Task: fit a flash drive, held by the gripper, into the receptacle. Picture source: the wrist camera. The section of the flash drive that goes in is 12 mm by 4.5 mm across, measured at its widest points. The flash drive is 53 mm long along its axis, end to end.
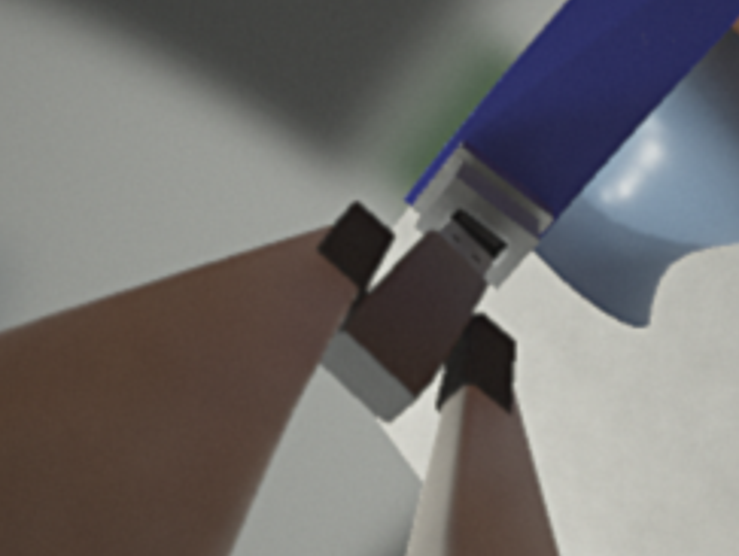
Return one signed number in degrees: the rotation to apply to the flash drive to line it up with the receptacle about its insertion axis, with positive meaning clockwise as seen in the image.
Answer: -5
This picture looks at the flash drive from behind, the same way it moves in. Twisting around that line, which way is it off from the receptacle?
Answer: Clockwise.
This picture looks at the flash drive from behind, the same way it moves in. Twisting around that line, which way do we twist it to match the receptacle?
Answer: Counterclockwise.
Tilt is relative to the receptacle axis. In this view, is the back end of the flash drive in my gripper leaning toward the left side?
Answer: Yes
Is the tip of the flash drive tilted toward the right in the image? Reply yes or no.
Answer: yes
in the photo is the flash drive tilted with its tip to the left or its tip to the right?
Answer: right
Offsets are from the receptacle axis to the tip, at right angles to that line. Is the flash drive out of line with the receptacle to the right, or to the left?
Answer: left
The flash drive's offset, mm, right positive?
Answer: -1.4 mm
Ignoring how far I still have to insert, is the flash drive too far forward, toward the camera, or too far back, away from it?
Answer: It's too far back.
